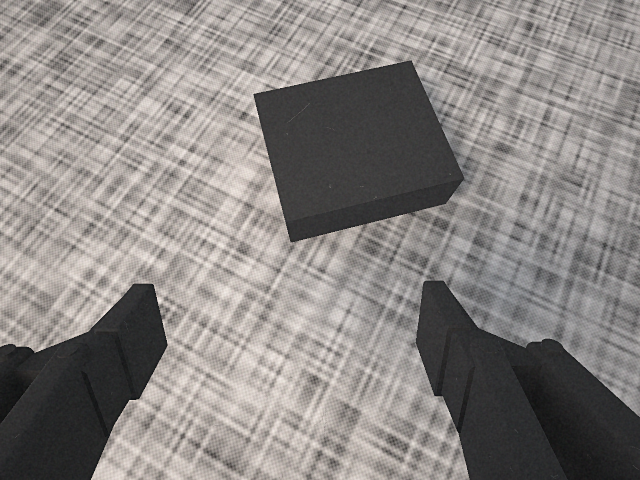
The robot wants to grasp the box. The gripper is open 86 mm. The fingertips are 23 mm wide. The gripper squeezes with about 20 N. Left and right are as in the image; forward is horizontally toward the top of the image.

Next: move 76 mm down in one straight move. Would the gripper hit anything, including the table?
No.

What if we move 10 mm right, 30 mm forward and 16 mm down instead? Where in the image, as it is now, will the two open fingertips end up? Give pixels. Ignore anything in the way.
[213, 246] and [427, 244]

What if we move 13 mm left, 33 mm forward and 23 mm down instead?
[164, 244] and [368, 242]

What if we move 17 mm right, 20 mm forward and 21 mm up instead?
[199, 238] and [486, 235]
